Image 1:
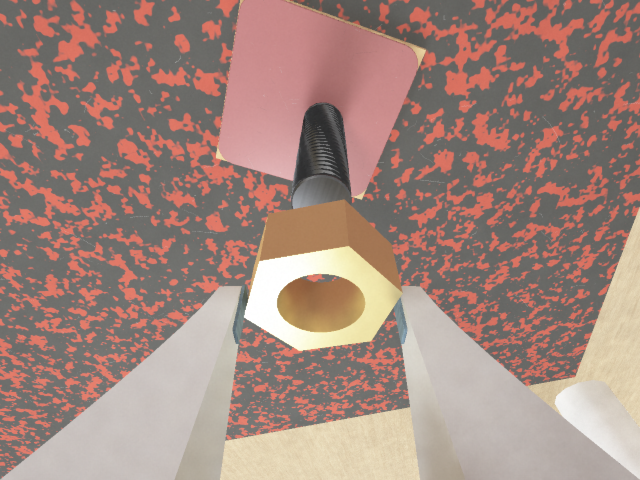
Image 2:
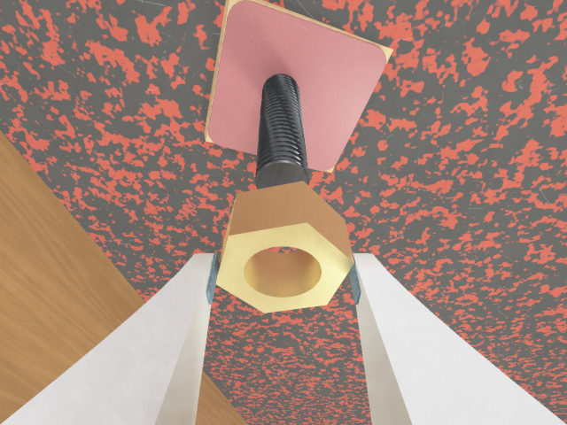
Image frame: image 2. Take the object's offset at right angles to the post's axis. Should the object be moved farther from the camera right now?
Yes

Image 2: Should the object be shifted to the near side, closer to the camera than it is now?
No

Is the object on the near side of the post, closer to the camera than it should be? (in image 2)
Yes

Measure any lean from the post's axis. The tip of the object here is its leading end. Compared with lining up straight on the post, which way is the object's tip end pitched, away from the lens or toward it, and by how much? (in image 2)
Away from the lens, 4°

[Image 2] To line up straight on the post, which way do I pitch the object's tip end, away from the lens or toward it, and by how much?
Toward the lens, 4°
